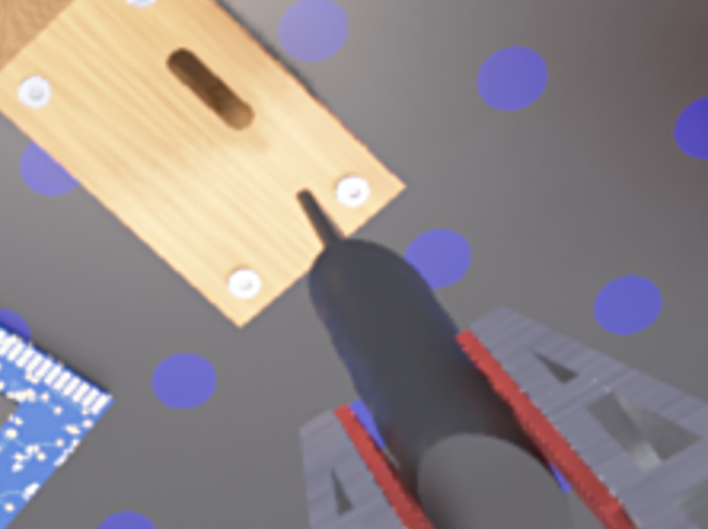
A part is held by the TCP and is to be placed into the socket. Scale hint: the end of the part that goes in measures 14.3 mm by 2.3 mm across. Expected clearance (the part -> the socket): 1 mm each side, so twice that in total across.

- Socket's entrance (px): (210, 89)
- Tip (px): (329, 228)
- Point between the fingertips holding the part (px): (440, 422)
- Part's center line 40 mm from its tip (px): (473, 470)
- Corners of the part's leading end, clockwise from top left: (292, 195), (307, 186), (366, 260), (351, 268)
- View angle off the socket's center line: 28°
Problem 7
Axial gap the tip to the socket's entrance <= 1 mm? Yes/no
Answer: No
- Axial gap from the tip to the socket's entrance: 21.2 mm
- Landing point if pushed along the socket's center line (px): (271, 153)
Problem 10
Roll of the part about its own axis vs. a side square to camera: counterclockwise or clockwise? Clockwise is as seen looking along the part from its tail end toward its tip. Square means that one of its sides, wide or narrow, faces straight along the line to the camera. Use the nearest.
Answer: Counterclockwise
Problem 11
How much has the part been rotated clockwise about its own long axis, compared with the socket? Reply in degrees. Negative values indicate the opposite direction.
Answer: 8
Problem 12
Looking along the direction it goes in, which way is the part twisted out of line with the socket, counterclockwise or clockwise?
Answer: It's twisted 8° clockwise out of line.
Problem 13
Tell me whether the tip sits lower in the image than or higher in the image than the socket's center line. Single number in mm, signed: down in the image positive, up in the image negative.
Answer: 9.6
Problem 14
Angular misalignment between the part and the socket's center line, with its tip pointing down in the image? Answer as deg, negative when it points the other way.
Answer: -4
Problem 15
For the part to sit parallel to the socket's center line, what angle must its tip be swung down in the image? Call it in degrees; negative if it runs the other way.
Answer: 4
